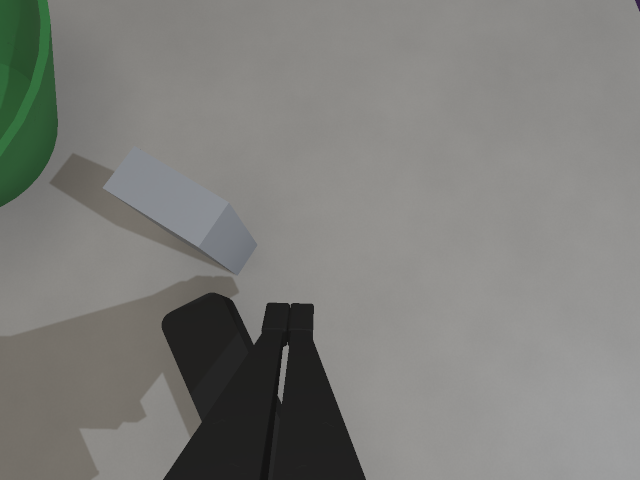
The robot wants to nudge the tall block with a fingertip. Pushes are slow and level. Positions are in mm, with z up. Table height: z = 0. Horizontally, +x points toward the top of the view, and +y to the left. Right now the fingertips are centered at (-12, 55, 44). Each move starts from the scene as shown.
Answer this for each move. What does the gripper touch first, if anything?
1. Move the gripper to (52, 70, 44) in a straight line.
The tall block
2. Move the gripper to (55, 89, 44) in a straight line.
The tall block
